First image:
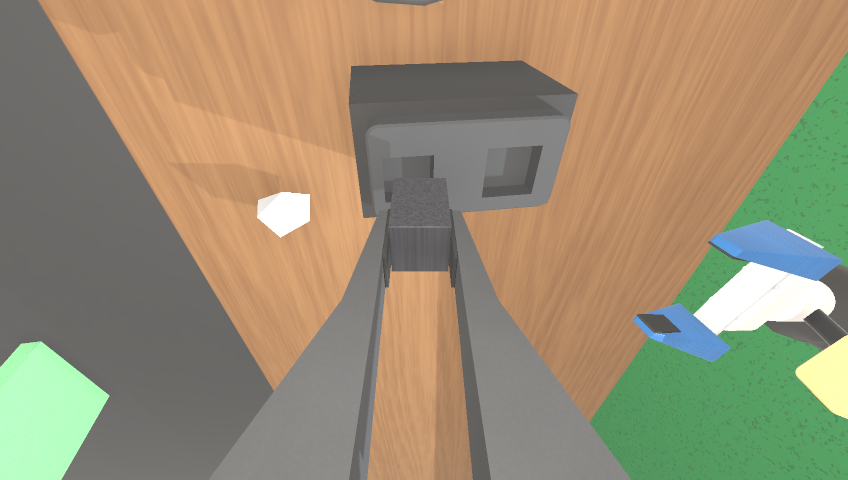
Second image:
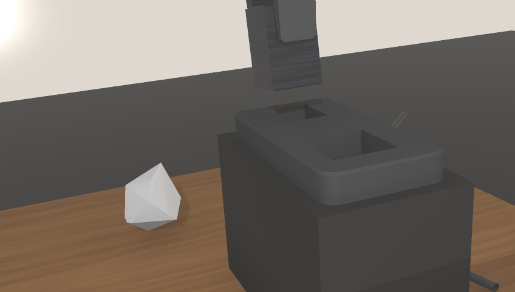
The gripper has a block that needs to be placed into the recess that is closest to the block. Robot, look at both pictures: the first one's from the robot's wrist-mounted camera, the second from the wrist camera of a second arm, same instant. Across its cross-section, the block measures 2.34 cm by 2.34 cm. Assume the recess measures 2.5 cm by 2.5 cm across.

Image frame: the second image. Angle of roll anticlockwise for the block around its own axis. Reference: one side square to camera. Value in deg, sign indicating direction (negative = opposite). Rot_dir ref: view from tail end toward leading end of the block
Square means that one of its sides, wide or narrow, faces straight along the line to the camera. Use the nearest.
22.8

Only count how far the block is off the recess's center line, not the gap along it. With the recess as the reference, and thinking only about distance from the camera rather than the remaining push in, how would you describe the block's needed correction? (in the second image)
Further from the camera

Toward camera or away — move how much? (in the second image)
4.5 mm away from the camera.

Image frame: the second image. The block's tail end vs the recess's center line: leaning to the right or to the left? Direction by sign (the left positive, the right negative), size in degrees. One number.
3.6

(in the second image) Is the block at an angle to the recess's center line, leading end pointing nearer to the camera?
Yes

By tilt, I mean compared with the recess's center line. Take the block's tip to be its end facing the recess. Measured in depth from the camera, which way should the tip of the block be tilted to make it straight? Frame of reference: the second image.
Away from the camera
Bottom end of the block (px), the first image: [420, 199]
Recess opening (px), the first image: [408, 179]
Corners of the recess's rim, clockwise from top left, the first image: [382, 158], [434, 155], [432, 199], [385, 202]
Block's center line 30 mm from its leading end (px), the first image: [420, 240]
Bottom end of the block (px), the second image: [287, 86]
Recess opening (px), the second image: [291, 113]
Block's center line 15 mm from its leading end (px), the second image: [284, 53]
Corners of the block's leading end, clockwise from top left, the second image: [254, 88], [300, 81], [322, 83], [273, 91]
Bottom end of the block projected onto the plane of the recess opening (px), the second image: [289, 116]
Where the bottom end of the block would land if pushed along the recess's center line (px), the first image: [416, 184]
